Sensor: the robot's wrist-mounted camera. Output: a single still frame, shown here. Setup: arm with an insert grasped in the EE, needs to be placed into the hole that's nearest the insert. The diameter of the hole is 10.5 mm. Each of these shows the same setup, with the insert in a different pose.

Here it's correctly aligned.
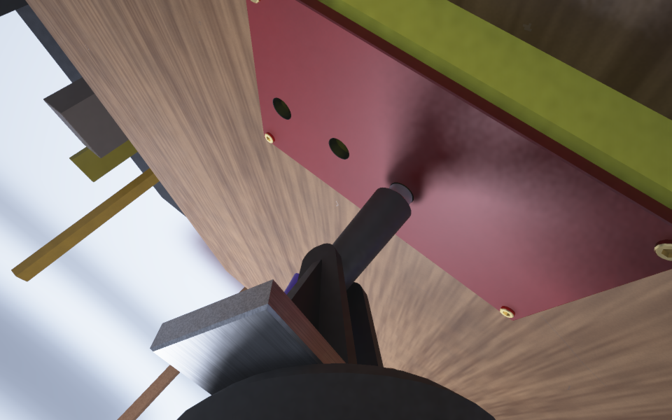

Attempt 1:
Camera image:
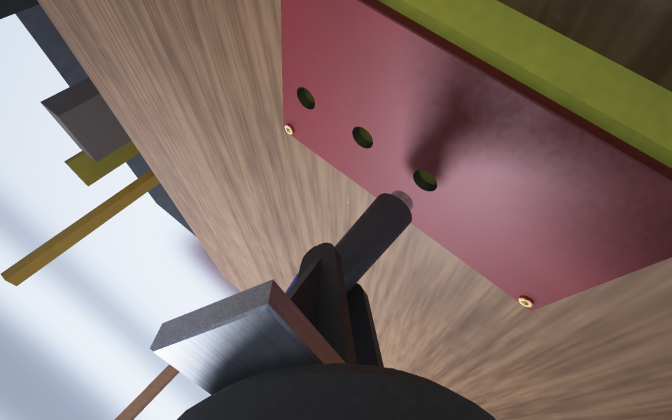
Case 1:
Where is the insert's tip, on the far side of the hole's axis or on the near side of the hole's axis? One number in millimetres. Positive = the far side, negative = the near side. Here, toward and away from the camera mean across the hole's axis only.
5.2
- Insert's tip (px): [402, 200]

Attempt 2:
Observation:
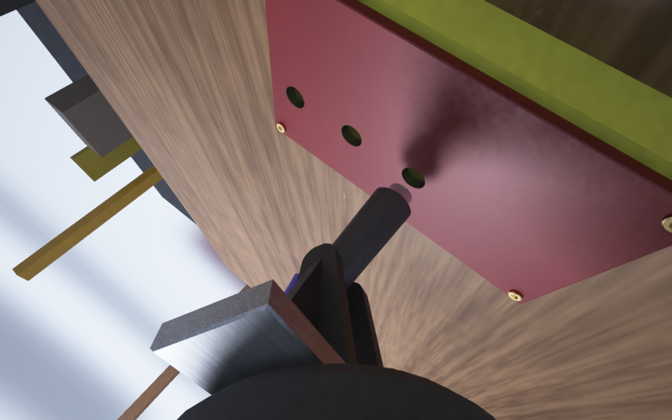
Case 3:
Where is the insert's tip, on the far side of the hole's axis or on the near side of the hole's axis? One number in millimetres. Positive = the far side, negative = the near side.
0.0
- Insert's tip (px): [400, 192]

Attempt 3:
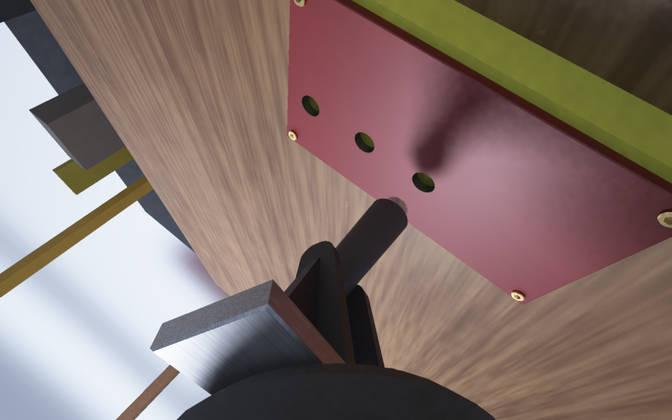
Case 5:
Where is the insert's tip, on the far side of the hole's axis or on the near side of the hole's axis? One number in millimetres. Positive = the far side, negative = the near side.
2.7
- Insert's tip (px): [396, 206]

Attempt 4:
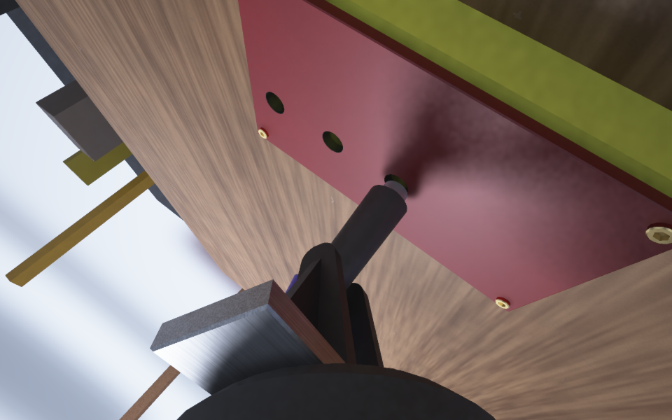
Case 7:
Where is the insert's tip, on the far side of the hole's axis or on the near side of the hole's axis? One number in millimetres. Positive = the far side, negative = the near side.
1.2
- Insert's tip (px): [396, 190]
